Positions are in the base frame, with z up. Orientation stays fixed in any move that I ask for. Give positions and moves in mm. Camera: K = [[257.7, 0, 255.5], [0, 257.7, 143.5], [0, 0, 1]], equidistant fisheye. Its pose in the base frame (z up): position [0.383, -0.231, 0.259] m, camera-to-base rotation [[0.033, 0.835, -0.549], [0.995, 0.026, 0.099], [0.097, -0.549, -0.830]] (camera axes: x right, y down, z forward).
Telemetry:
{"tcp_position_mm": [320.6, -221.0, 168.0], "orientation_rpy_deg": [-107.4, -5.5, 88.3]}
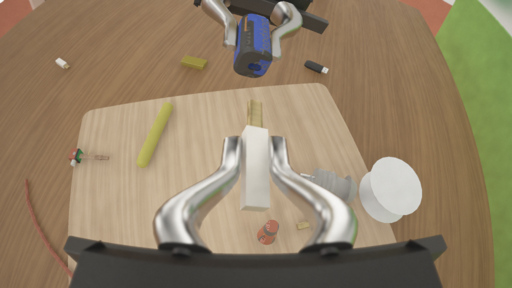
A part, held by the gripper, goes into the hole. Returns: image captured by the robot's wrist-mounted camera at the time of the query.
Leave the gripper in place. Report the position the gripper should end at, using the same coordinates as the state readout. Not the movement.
[320.6, -221.0, 168.0]
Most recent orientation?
[-107.4, -5.5, 88.3]
